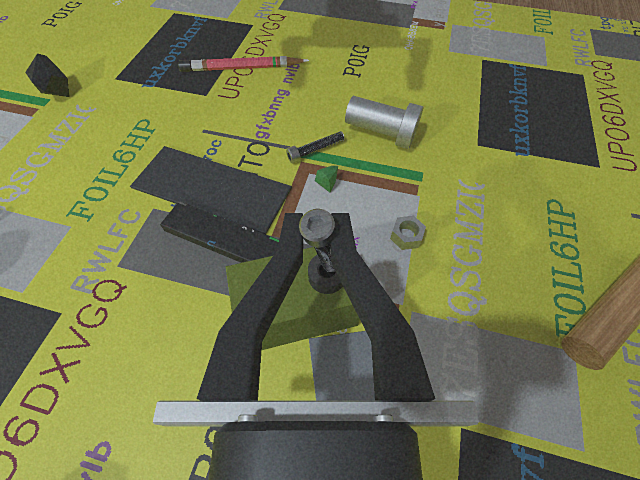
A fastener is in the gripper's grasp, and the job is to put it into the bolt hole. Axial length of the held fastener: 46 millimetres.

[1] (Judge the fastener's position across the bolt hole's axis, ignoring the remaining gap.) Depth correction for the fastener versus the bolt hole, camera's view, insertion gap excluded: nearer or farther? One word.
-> farther
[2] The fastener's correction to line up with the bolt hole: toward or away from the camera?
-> Away
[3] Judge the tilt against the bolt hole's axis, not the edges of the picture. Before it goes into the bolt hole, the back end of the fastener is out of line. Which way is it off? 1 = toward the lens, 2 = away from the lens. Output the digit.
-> 1
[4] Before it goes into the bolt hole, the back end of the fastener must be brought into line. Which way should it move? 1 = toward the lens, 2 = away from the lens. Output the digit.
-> 2
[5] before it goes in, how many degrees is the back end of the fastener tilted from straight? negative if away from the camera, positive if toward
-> +10°
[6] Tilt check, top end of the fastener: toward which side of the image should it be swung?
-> Right
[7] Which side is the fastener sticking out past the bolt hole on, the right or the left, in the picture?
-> right
